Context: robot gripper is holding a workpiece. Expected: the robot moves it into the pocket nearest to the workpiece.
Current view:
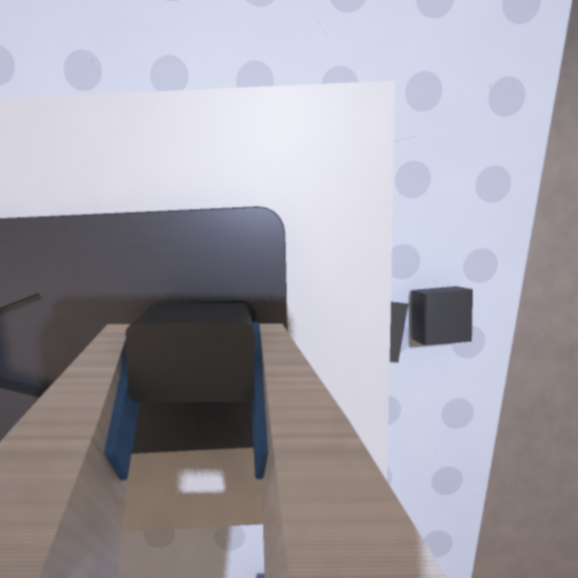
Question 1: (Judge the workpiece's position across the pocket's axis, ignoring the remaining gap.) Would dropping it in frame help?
Yes

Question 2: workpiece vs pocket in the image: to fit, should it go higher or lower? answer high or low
low

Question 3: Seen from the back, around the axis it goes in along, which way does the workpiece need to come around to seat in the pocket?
Counterclockwise
